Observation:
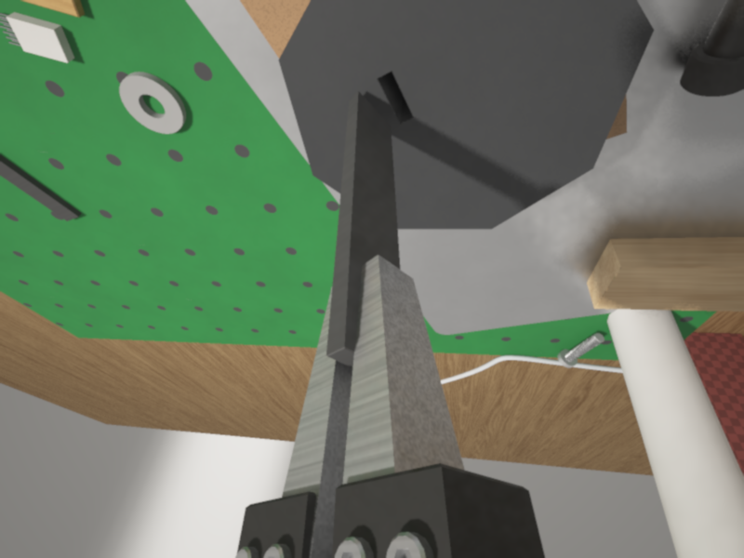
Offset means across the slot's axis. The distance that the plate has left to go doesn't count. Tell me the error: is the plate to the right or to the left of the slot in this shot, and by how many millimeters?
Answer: To the left, 8.0 millimeters
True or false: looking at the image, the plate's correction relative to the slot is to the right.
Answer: True
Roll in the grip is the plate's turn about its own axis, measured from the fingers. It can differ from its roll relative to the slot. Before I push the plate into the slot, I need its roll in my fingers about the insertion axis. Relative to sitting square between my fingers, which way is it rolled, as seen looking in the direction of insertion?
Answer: Clockwise
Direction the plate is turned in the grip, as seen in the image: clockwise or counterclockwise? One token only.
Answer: clockwise
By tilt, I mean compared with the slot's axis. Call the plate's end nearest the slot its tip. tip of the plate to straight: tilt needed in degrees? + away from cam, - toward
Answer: -4.3°
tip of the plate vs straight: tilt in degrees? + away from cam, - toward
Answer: +4.3°
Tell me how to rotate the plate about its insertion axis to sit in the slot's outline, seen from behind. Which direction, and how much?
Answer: Clockwise, 13.8 degrees
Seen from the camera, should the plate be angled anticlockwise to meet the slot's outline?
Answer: No
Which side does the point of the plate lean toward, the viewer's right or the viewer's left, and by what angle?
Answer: The viewer's left, 6.0°
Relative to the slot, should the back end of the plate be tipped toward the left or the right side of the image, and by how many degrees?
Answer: Toward the left side, 6.0 degrees
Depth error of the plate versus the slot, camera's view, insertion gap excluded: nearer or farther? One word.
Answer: farther
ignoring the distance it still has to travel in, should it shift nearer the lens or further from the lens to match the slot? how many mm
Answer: nearer the lens, 5.4 mm
